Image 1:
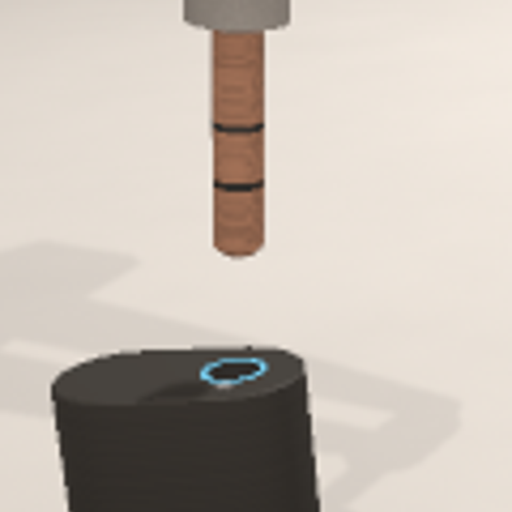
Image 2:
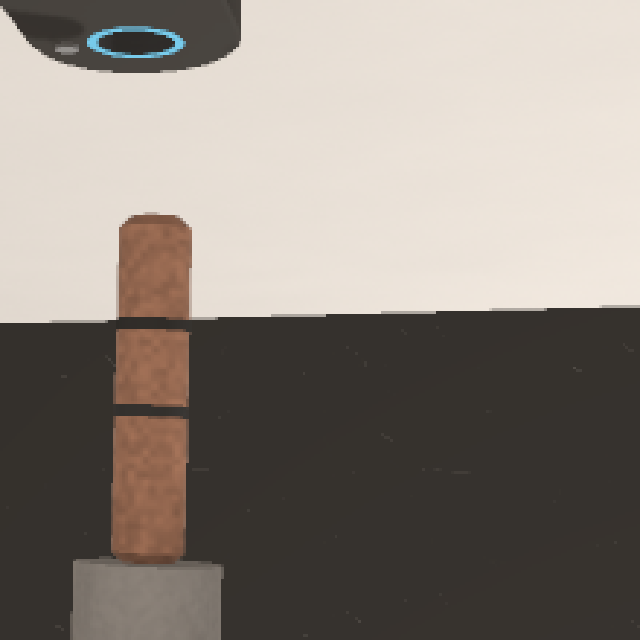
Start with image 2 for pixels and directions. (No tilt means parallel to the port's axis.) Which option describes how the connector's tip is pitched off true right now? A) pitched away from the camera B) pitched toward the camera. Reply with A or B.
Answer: B
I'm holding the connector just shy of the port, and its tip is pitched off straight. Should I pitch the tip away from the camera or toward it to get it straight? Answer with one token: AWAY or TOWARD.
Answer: AWAY
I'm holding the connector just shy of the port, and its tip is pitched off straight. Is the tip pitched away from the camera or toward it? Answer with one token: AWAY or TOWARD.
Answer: TOWARD
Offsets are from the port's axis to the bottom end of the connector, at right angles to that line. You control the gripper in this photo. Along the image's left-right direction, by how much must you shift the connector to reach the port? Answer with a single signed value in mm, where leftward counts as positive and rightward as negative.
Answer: +2.1 mm
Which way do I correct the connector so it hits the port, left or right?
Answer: left
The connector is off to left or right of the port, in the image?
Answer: Right
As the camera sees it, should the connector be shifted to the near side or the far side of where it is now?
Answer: the near side
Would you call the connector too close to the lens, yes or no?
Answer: No
